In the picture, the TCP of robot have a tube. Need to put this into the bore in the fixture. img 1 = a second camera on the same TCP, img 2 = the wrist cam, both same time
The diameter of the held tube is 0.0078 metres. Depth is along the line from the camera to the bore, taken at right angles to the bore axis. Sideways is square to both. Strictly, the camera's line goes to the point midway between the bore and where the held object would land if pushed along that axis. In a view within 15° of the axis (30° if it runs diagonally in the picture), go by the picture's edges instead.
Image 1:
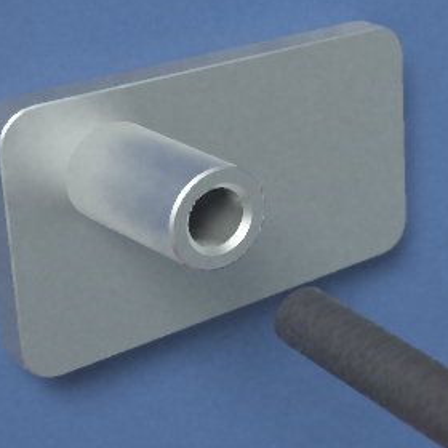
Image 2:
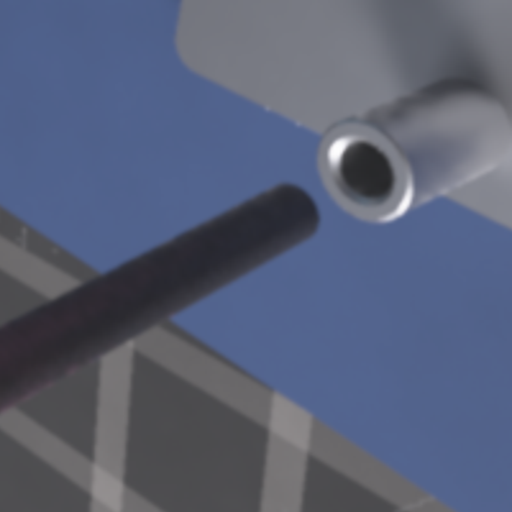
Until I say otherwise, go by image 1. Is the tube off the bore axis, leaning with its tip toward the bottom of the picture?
No

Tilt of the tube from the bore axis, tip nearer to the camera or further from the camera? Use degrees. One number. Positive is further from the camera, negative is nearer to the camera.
+2

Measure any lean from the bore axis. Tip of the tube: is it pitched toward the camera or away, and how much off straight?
Away, 2°

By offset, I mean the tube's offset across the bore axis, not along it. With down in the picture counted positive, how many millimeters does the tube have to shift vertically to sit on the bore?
-7 mm

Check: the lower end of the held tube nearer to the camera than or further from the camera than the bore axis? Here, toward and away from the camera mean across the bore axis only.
Nearer

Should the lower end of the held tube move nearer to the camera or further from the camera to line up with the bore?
Further

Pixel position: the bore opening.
(219, 219)

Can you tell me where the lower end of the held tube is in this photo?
(301, 315)

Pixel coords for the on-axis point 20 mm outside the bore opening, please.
(311, 261)

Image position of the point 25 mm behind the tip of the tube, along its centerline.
(423, 392)

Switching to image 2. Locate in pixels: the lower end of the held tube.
(291, 212)

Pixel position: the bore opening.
(361, 171)

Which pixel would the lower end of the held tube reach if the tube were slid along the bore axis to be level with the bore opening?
(401, 161)

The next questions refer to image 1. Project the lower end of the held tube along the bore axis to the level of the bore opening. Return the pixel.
(187, 259)

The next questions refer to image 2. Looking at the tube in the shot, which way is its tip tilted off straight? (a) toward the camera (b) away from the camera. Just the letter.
b

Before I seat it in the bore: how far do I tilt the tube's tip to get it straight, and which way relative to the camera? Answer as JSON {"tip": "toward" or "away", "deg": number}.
{"tip": "toward", "deg": 4}
